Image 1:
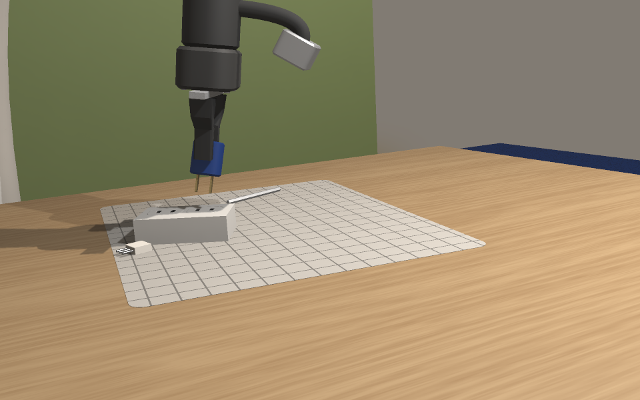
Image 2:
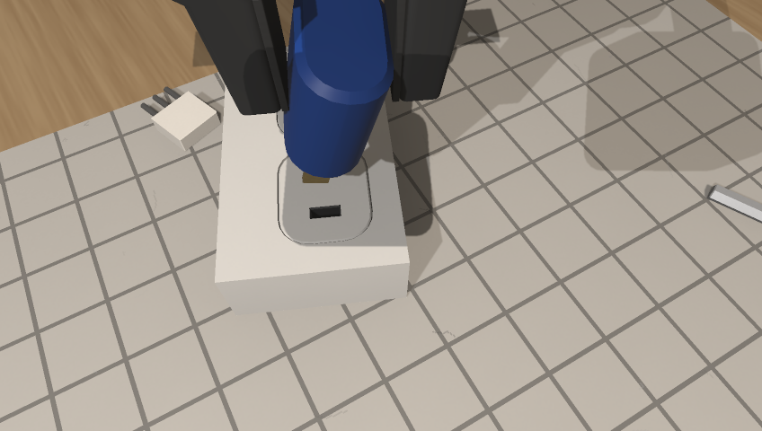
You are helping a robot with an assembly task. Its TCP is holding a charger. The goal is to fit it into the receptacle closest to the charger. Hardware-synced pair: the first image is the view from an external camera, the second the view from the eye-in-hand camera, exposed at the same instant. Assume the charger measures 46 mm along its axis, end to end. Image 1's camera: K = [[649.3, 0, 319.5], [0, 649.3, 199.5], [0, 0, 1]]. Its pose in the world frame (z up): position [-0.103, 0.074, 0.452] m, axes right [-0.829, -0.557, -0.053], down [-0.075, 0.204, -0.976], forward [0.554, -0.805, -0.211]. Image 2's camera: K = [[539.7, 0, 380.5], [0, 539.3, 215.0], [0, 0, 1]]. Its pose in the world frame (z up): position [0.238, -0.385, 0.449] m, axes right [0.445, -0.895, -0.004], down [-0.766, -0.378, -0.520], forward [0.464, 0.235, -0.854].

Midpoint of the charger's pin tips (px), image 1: [203, 192]
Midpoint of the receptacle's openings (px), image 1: [204, 209]
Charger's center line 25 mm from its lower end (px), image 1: [206, 164]
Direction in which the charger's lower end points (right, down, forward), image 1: [-0.12, 0.99, 0.00]
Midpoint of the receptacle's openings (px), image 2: [323, 192]
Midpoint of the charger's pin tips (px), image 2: [313, 157]
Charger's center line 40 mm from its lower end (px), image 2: [339, 53]
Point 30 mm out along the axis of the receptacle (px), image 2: [311, 118]
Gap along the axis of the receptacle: 15.6 mm
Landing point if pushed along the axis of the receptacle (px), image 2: [320, 192]
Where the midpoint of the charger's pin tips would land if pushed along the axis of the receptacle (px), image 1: [204, 209]

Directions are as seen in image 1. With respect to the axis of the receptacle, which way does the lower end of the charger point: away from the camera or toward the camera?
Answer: Toward

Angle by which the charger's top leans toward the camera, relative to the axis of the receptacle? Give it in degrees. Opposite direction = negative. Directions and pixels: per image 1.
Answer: -10

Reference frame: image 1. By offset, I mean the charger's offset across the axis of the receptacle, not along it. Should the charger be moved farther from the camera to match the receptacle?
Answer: Yes

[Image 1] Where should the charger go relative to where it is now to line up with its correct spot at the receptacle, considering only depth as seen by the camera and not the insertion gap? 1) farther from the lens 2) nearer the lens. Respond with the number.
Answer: 1

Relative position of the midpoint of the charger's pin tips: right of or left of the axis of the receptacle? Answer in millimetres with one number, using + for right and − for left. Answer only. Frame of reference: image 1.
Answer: -0.1

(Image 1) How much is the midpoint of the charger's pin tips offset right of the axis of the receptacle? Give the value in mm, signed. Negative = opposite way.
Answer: -0.1

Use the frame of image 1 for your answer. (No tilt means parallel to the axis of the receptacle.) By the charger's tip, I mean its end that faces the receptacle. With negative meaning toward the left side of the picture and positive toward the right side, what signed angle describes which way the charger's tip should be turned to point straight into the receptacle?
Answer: +12°

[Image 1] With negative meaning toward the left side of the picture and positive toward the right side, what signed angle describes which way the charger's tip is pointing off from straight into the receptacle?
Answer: -12°

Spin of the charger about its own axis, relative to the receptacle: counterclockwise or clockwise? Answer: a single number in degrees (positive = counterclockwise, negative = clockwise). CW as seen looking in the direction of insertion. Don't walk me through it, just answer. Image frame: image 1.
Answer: 0

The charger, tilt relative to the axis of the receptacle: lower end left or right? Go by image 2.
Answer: Left

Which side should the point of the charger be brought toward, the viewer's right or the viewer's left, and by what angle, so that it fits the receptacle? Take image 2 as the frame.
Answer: The viewer's right, 11°

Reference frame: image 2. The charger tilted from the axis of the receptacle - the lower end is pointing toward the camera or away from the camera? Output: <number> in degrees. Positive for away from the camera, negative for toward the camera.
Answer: 11
